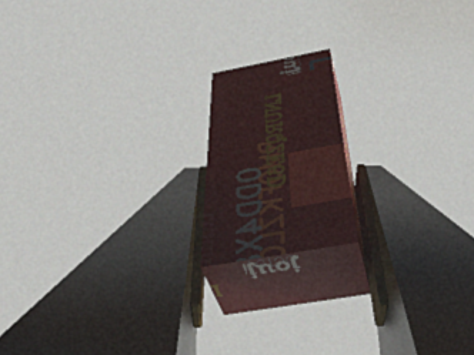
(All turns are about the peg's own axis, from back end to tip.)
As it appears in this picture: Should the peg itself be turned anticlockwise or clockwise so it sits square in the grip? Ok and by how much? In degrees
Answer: clockwise, 13°
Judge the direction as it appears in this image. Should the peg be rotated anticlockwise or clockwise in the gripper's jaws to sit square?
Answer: clockwise
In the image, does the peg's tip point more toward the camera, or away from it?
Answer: away
